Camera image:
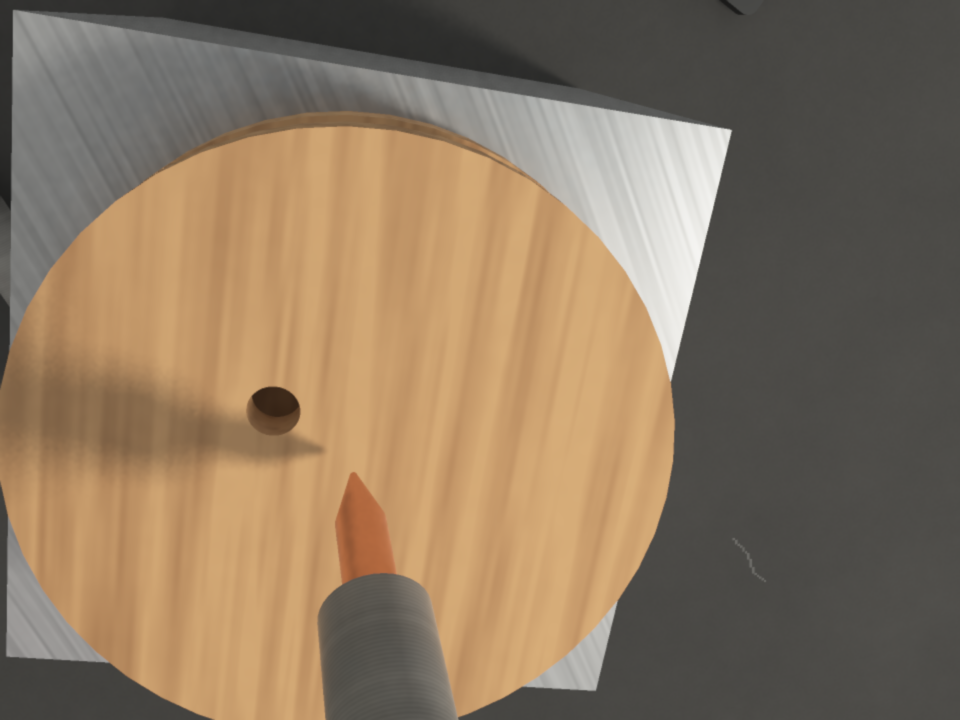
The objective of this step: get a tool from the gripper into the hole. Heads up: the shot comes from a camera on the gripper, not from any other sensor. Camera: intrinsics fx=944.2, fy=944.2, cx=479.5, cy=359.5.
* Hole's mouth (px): (273, 411)
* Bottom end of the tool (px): (353, 475)
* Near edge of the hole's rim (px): (275, 386)
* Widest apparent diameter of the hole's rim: 54 px
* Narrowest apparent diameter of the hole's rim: 49 px
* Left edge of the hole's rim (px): (246, 408)
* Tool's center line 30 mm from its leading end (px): (384, 672)
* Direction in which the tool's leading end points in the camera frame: [-0.21, -0.51, 0.83]
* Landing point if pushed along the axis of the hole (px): (353, 460)
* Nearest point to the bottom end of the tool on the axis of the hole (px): (270, 424)

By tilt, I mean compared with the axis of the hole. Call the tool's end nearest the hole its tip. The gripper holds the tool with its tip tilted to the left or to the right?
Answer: The tip is tilted to the left.

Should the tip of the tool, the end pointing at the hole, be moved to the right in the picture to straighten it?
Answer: Yes

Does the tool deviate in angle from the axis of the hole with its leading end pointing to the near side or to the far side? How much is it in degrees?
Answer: Near side, 11°

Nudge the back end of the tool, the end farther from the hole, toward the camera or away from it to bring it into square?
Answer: Toward the camera

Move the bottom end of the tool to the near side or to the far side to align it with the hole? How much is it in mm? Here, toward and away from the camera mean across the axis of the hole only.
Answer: Near side, 5.6 mm

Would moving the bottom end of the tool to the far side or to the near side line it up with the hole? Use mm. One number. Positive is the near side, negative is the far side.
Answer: 5.6
